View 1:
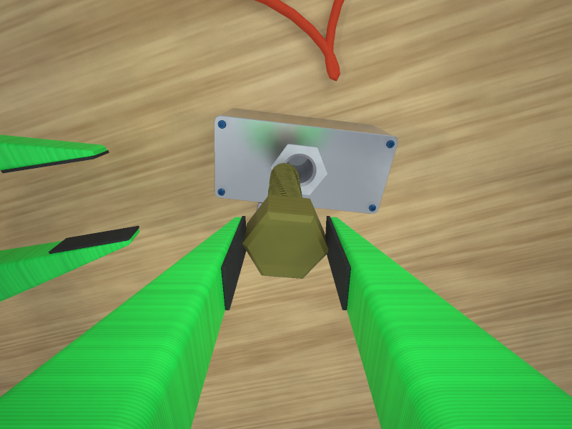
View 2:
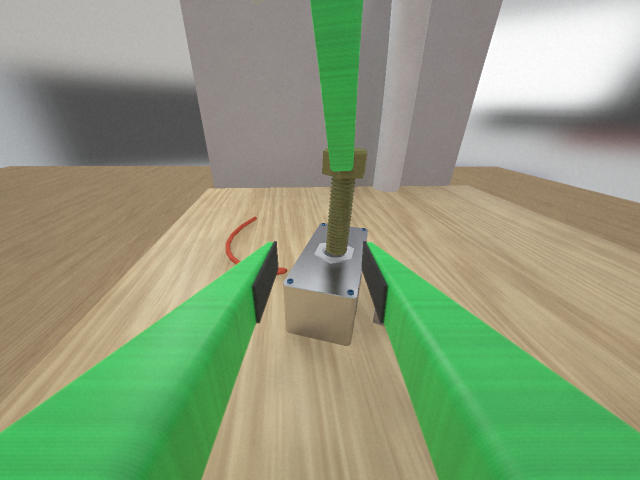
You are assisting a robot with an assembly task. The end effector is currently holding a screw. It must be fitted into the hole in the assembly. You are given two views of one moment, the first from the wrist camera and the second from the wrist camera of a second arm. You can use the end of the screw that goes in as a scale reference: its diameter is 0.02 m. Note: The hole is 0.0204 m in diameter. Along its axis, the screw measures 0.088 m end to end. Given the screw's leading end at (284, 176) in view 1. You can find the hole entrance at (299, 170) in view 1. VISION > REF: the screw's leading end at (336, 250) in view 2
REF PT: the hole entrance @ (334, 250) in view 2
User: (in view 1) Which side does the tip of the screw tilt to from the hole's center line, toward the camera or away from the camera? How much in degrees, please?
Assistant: Toward, 1 deg
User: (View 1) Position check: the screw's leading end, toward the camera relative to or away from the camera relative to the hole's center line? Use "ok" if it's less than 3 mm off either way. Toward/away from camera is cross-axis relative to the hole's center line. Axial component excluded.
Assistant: ok
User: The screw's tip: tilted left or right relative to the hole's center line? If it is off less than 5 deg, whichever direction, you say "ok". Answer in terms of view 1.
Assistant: ok
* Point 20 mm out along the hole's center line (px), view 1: (300, 180)
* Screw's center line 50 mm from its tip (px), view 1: (285, 208)
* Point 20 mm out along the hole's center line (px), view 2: (335, 232)
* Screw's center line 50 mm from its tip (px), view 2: (341, 197)
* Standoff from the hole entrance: 6.8 mm
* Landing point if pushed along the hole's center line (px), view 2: (335, 256)
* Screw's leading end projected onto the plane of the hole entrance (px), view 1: (284, 173)
